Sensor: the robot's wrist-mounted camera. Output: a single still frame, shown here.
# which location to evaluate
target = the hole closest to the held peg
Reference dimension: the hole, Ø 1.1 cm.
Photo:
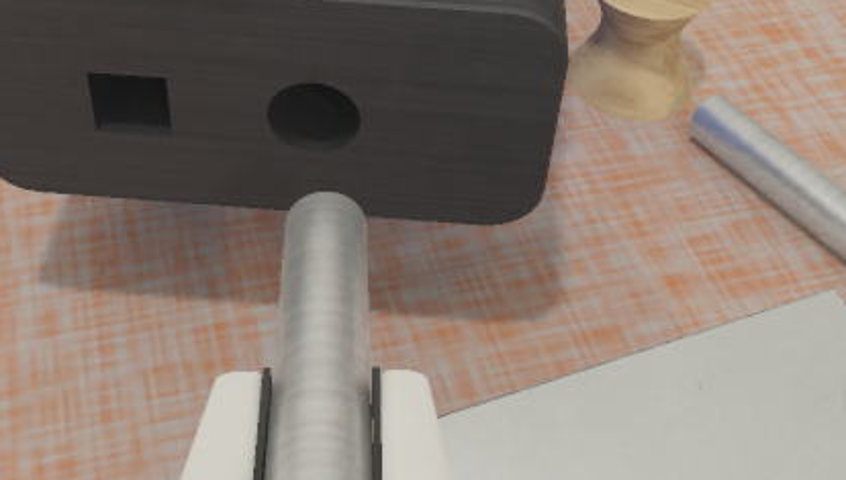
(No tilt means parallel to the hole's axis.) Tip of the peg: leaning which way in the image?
Left

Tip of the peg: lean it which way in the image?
Right

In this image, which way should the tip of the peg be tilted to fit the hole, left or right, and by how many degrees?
Right, 3 degrees

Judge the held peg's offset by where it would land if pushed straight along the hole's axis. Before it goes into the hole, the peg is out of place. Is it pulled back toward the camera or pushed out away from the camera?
Pulled back

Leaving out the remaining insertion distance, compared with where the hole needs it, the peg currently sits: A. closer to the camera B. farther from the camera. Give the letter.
A

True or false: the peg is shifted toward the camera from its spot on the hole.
True

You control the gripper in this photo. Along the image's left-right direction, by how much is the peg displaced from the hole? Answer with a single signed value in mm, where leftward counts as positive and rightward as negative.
-3 mm

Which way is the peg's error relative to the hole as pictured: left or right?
Right

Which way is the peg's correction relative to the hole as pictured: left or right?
Left

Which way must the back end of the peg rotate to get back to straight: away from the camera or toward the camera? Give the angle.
Away from the camera, 15°

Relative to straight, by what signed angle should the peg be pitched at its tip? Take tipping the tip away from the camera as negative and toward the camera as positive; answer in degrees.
+15°

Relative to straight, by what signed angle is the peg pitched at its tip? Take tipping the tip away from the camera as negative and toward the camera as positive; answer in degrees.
-15°
